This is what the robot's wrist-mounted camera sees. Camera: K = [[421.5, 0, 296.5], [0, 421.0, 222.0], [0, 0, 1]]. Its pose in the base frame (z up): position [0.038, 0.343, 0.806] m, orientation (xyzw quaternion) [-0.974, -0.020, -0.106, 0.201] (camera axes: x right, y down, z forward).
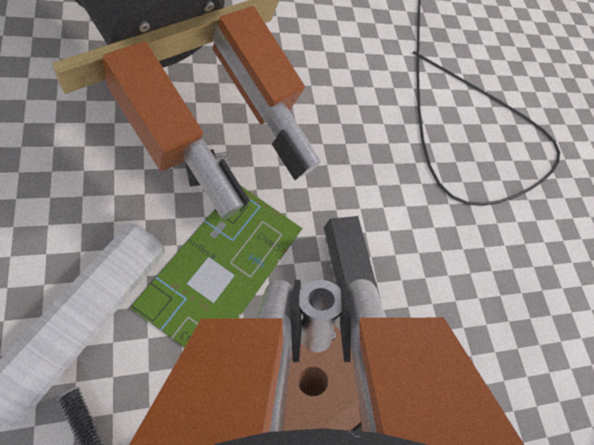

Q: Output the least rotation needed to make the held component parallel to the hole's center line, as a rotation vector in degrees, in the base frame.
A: [-1, -5, 2]

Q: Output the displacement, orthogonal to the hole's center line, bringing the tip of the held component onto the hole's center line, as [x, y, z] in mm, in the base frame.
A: [-1.6, 3.8, -2.0]

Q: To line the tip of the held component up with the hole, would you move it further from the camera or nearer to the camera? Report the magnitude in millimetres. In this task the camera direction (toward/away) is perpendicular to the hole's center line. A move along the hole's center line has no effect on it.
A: 4 mm further

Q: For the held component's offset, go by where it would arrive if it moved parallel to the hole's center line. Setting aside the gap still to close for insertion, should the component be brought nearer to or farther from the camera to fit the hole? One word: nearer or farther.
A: farther

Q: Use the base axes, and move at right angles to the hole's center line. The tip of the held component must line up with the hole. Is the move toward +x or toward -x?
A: -x

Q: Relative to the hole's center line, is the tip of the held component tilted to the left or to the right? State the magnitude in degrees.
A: 5.1° left

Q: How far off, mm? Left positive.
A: -2 mm

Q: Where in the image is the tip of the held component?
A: [316, 337]

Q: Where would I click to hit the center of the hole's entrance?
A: [313, 381]

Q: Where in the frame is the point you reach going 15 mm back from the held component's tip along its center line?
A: [319, 314]

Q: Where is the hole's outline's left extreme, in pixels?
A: [297, 381]

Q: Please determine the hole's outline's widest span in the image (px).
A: 31

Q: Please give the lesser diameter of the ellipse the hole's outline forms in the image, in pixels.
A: 30

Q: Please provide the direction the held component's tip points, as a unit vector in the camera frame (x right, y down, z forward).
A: [-0.04, 0.70, 0.71]

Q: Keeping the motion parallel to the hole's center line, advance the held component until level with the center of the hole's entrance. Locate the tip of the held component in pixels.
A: [317, 390]
